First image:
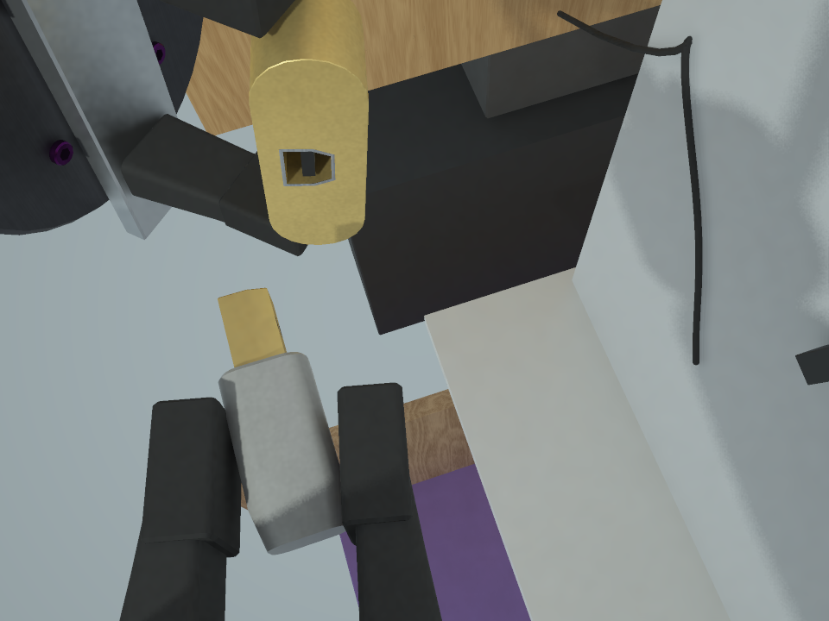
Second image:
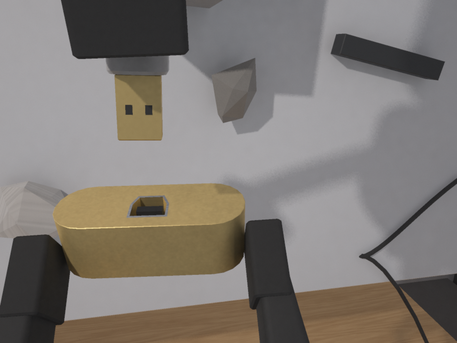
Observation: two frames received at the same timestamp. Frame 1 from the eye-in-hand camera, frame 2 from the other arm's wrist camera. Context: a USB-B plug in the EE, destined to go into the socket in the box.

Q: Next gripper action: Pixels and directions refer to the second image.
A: Tilt the USB-B plug's rear end 6° left and 13° toward the camera, pivoting on its tip. Twist it 5° clockwise, as seen from its rear end. Move the USB-B plug 10.2 mm away from the camera. Then guide it straight in.
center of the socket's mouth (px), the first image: [308, 167]
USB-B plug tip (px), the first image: [246, 301]
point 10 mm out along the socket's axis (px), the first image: [309, 216]
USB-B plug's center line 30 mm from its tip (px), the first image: [296, 489]
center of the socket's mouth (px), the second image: [149, 206]
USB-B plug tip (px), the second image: [141, 136]
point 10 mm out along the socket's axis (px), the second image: [144, 171]
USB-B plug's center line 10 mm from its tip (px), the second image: [139, 84]
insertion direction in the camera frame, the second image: [0.01, 0.86, 0.51]
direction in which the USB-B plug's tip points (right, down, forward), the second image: [-0.03, 0.96, 0.29]
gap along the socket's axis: 23.7 mm
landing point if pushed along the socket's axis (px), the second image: [154, 231]
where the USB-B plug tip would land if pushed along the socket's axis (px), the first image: [249, 178]
